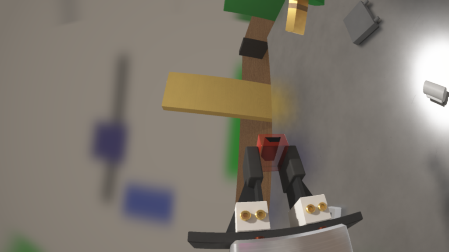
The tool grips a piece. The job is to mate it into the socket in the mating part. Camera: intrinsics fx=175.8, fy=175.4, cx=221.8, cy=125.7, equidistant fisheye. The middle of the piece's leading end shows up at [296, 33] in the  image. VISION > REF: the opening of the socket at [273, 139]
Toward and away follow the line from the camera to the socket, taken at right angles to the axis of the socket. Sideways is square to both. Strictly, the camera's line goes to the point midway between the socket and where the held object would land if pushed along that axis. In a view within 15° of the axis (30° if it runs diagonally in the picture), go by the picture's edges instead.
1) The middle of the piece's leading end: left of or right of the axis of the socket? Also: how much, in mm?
Right, 1.8 mm
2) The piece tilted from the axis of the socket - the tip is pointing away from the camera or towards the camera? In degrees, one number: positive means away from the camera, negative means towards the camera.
-8
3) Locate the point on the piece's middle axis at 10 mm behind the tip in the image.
[299, 14]
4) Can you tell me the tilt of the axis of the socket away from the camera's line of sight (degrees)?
50 degrees
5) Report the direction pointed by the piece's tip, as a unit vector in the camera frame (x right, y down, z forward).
[-0.09, 0.85, 0.51]
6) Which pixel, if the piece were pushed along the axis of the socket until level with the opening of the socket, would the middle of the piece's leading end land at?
[276, 139]
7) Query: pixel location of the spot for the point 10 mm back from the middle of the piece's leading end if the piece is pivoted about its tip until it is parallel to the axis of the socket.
[298, 14]
